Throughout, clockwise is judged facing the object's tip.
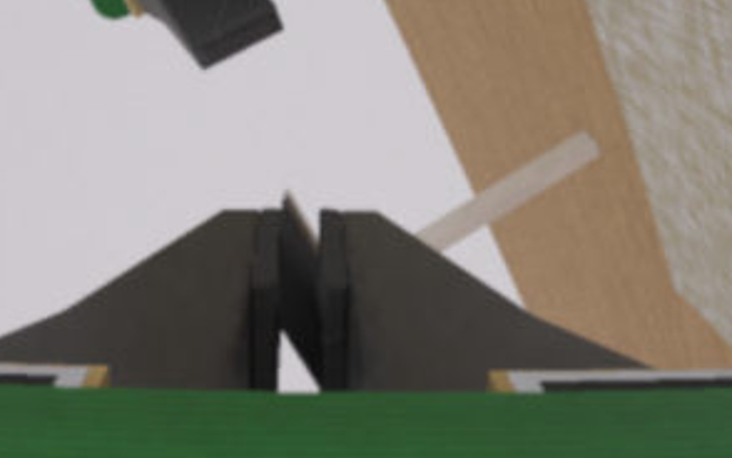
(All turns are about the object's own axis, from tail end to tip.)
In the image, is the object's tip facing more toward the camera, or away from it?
away

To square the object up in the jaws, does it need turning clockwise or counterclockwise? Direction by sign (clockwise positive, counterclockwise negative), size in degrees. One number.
-31
